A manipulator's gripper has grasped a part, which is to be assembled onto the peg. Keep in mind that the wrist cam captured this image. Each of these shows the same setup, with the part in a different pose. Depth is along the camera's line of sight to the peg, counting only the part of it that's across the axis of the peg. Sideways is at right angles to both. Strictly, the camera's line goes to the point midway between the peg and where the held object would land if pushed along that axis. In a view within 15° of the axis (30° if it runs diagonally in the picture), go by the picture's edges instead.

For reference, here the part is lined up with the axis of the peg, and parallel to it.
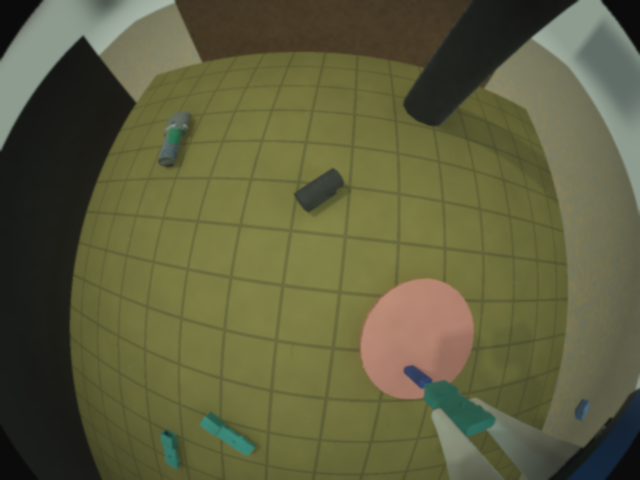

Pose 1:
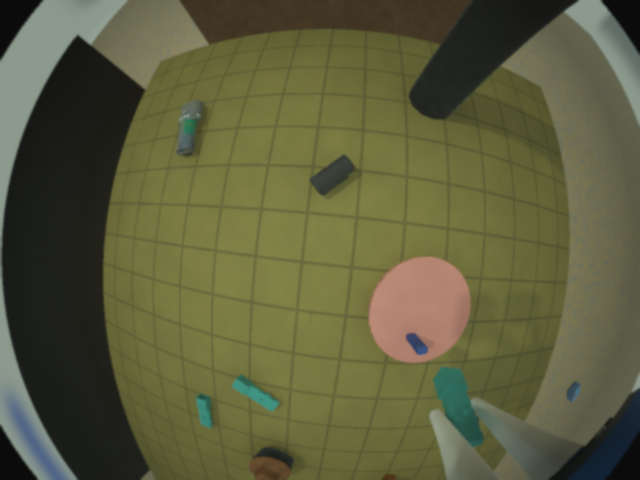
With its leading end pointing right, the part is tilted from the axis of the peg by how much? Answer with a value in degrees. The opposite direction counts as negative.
+14
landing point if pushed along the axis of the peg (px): (423, 347)
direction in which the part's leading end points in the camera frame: [0.18, -0.20, 0.96]

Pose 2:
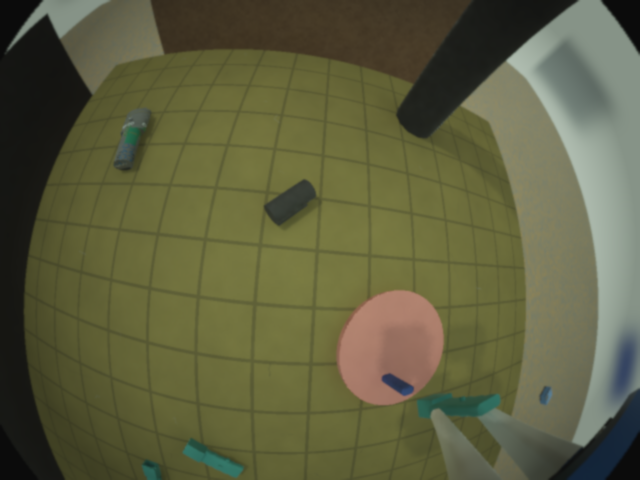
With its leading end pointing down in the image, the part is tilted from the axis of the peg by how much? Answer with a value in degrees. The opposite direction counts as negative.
+15
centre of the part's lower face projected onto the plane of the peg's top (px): (406, 392)
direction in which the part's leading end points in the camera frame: [-0.17, 0.56, 0.81]

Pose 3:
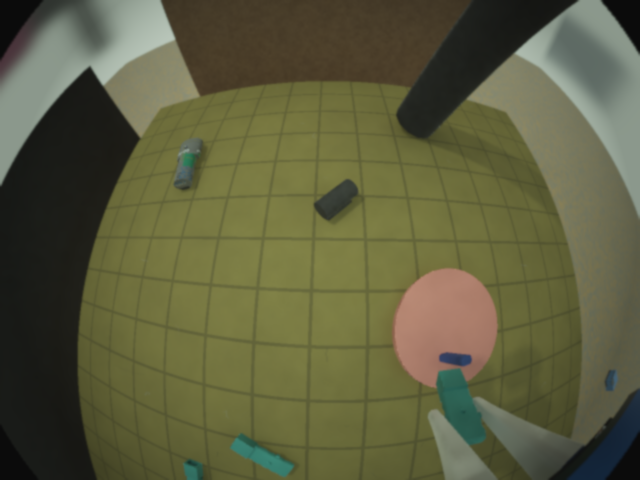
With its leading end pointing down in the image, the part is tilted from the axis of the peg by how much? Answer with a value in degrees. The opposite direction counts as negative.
-31
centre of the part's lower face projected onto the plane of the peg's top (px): (441, 374)
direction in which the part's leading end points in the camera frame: [0.22, -0.13, 0.97]

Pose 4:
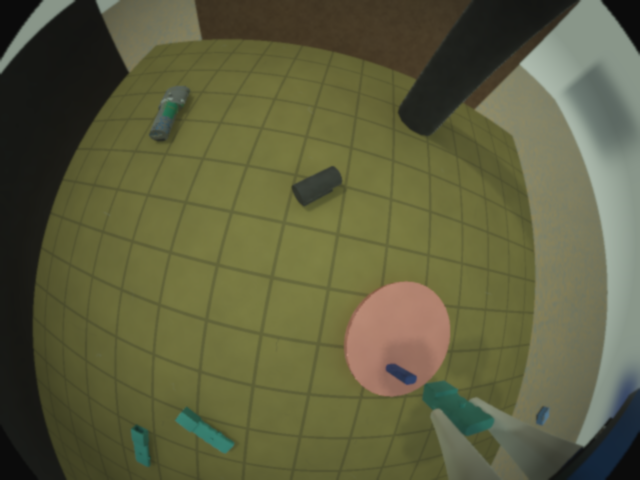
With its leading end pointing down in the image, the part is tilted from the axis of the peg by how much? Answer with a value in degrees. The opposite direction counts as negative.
-6
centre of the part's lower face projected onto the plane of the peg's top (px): (413, 378)
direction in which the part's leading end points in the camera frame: [0.01, 0.22, 0.97]

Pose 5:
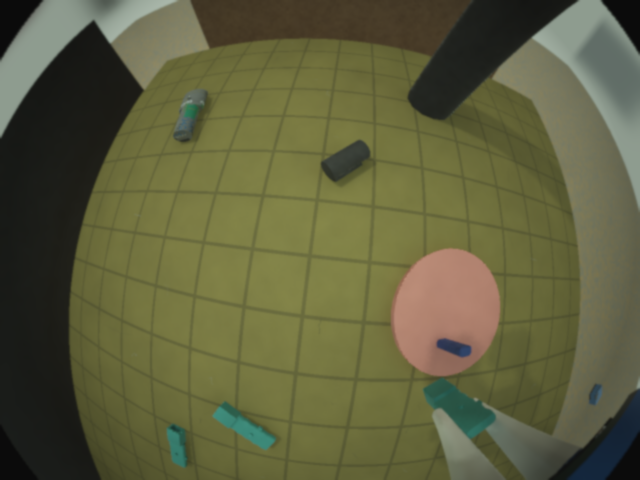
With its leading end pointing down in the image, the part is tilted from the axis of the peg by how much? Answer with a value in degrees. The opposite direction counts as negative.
0
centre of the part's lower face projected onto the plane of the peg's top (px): (434, 390)
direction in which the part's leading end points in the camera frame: [0.01, 0.22, 0.97]

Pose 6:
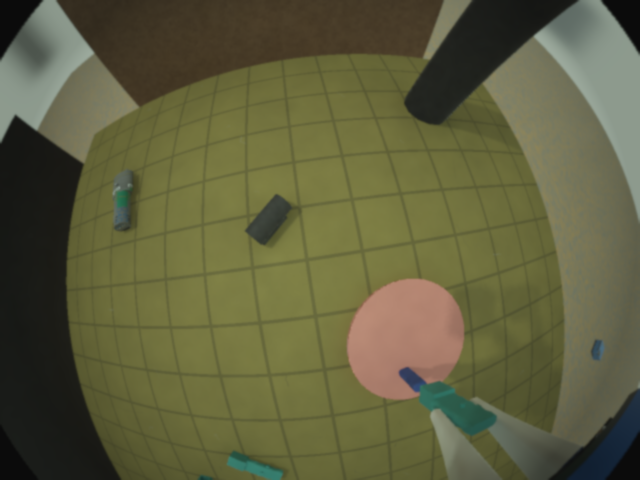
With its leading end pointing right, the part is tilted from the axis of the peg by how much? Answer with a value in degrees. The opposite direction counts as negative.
-5
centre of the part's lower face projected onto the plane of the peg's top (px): (421, 383)
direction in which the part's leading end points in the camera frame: [-0.09, 0.23, 0.97]

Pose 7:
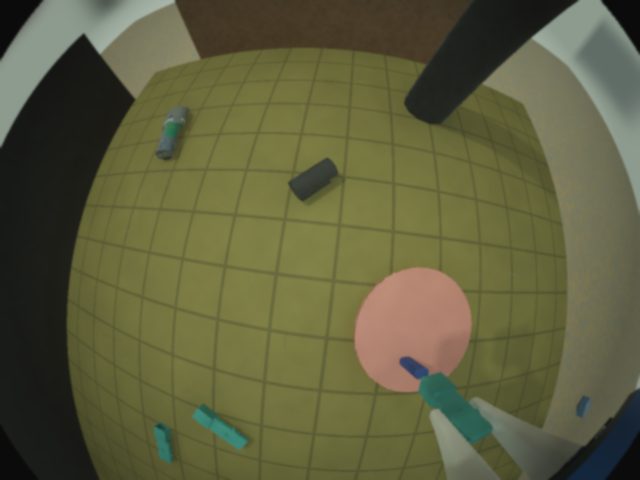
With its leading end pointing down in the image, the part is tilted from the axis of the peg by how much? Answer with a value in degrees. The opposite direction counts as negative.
-7
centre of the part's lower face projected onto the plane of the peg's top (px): (422, 376)
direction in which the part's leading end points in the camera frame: [-0.12, -0.07, 0.99]
